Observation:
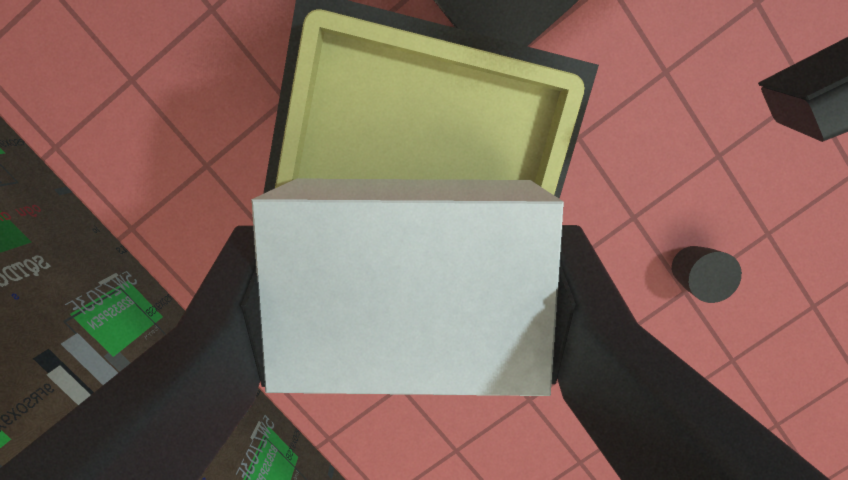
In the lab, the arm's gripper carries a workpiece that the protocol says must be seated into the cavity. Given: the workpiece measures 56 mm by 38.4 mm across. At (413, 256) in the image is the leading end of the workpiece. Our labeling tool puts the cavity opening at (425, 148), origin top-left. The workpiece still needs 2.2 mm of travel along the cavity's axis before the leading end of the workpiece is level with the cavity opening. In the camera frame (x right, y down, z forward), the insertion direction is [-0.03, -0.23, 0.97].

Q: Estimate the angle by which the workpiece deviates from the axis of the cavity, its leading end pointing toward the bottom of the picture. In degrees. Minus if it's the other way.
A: 0
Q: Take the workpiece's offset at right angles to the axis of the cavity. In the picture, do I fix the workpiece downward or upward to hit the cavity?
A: Fix it upward in the picture.
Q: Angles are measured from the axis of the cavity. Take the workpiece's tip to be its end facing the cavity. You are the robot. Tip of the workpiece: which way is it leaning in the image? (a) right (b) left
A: a
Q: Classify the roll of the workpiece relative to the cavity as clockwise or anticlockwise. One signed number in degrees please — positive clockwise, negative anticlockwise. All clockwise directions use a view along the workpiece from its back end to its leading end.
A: -13
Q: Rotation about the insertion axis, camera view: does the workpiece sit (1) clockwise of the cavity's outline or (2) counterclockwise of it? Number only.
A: 2
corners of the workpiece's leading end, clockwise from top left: (297, 178), (529, 179), (522, 329), (304, 327)
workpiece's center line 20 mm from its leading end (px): (409, 280)
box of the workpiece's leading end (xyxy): [297, 178, 529, 329]
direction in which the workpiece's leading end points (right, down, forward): [0.01, -0.23, 0.97]
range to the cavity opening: 12.8 cm
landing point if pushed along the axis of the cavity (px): (413, 254)
